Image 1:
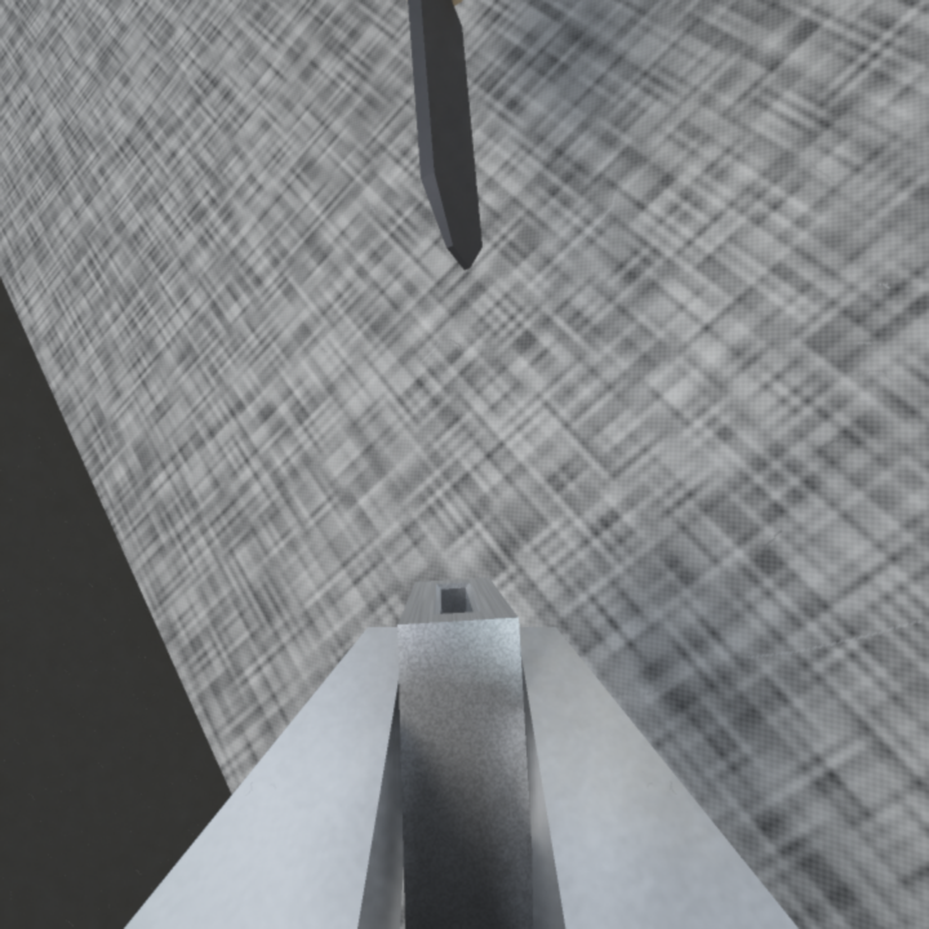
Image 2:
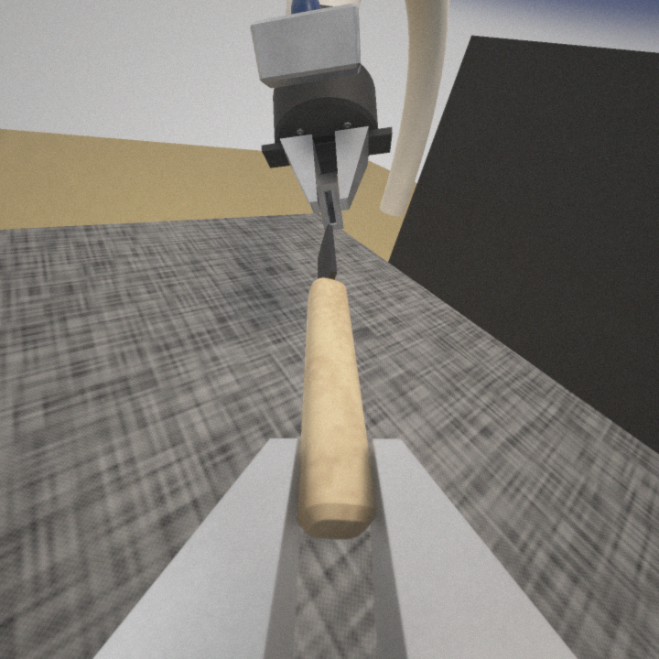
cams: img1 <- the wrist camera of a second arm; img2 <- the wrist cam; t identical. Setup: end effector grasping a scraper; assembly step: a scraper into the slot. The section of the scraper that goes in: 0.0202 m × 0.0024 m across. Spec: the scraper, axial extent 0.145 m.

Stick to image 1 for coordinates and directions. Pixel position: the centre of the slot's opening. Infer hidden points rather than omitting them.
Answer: (454, 595)
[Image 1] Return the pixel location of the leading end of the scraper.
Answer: (458, 258)
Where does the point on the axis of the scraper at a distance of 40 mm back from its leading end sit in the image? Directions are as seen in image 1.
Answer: (442, 61)
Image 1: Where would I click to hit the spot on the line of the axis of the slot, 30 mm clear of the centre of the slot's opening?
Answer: (447, 413)
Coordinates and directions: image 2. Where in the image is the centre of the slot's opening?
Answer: (330, 208)
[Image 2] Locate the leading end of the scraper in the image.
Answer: (324, 236)
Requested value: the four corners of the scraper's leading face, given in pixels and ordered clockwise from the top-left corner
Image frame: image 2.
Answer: (325, 230), (327, 230), (323, 242), (321, 241)
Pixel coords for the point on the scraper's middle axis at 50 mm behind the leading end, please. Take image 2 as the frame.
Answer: (326, 280)
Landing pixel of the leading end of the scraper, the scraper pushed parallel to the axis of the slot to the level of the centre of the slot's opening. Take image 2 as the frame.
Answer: (326, 206)
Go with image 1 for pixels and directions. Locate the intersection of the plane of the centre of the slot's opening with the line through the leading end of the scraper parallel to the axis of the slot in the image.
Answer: (474, 596)
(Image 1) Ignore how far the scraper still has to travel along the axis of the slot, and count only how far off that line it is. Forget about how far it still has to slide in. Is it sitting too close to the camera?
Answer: Yes
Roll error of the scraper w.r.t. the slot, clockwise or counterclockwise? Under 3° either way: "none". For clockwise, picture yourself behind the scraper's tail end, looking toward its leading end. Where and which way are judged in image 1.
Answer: Clockwise
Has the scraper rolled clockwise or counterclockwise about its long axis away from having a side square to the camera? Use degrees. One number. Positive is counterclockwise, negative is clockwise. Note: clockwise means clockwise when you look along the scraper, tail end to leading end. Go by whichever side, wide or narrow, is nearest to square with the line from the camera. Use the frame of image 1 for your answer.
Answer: -22
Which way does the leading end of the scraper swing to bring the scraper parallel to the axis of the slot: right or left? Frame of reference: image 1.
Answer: Left
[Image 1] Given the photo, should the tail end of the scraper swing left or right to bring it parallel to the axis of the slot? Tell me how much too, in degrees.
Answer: Right, 2°
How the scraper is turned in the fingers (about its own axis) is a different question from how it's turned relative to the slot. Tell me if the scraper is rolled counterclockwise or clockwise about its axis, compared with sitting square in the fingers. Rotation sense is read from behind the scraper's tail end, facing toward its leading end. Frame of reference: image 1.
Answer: Clockwise
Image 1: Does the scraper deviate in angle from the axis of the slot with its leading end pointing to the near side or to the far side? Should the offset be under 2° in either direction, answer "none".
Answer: none
